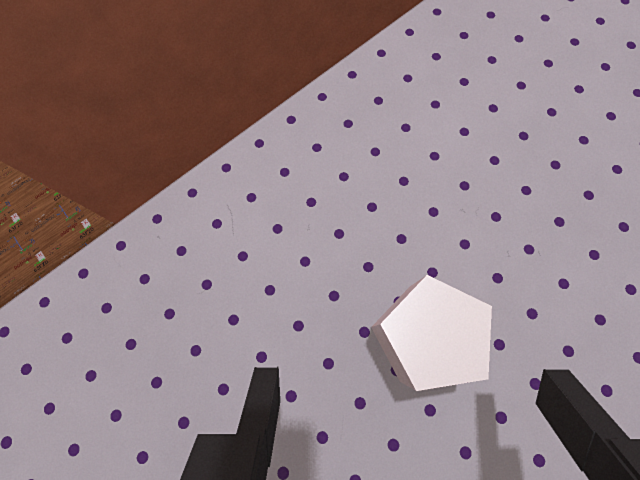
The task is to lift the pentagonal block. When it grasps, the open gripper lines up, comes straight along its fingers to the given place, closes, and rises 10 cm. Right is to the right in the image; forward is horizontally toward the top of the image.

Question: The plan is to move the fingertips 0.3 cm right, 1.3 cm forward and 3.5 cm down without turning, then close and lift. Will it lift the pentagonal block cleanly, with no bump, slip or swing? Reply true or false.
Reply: true
